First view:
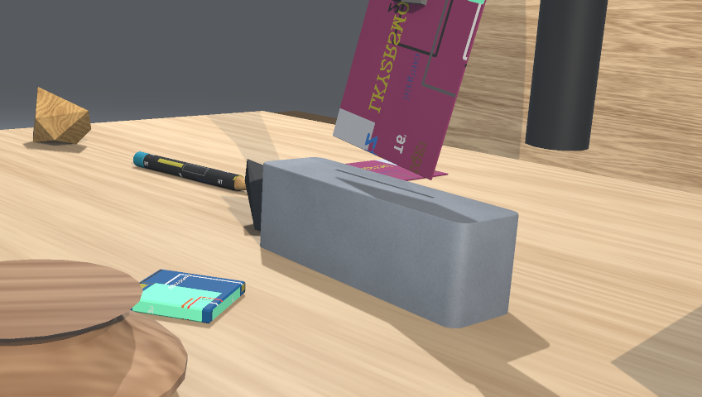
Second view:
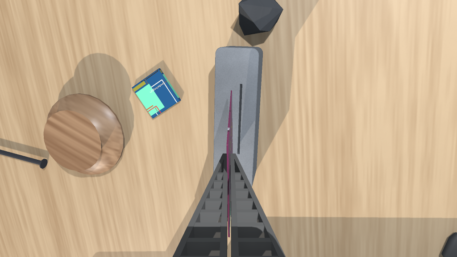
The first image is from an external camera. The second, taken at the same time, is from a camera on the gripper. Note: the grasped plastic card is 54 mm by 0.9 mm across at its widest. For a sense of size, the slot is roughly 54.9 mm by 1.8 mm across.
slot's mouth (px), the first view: (381, 182)
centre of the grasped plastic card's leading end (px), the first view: (379, 156)
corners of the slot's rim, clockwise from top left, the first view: (334, 169), (338, 169), (434, 197), (431, 197)
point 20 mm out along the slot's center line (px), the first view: (385, 131)
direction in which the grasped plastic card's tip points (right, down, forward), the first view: [-0.26, 0.94, 0.22]
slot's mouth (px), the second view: (239, 120)
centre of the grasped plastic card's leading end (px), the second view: (231, 125)
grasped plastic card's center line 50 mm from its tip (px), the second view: (230, 158)
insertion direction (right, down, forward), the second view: [0.18, -0.27, 0.95]
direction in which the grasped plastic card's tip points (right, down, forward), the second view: [0.03, -0.40, 0.91]
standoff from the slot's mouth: 11 mm
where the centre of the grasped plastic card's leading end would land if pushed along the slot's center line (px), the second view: (234, 122)
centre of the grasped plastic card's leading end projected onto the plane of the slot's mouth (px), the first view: (377, 184)
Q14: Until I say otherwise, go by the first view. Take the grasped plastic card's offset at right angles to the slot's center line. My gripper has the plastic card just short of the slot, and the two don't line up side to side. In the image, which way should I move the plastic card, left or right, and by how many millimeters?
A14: Right, 2 mm
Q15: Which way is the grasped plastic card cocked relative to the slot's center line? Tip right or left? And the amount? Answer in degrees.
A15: left, 12°
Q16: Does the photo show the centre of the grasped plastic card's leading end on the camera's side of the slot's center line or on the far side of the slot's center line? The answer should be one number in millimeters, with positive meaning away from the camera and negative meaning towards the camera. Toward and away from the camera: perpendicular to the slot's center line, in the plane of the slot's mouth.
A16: -4
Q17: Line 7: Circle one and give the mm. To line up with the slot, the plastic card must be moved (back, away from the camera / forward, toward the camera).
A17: Back, away from the camera, 4 mm
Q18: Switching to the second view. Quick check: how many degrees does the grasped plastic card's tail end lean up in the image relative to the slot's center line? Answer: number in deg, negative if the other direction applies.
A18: -8
